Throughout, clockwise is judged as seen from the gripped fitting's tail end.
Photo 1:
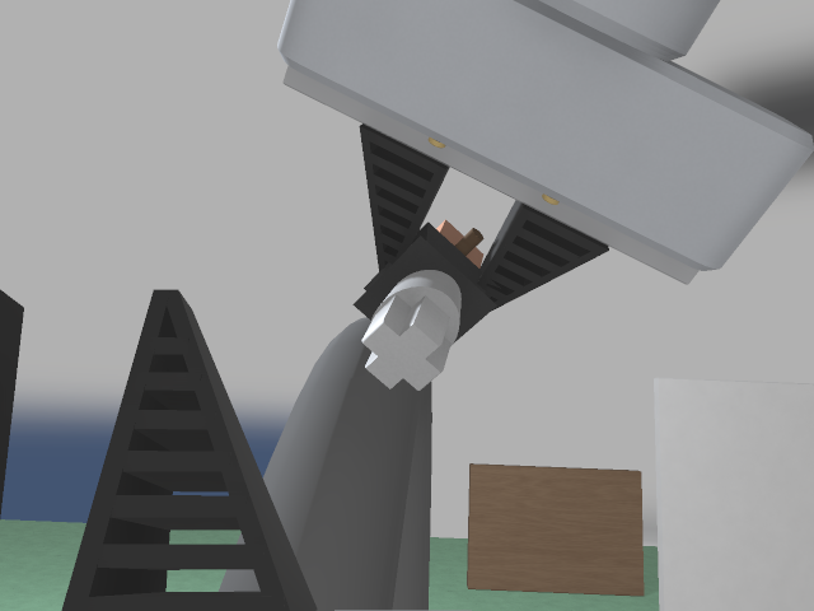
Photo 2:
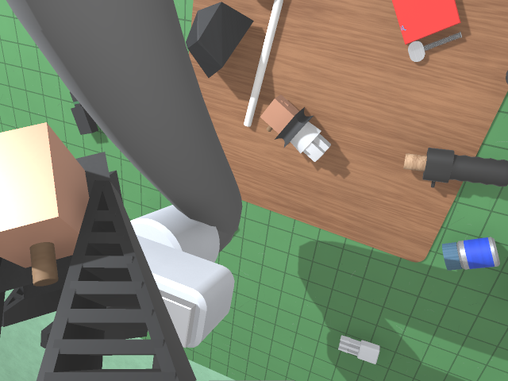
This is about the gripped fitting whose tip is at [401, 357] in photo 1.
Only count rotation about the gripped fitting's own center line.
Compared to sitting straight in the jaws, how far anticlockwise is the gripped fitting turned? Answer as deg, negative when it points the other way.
17
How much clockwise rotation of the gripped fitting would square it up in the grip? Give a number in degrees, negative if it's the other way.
17
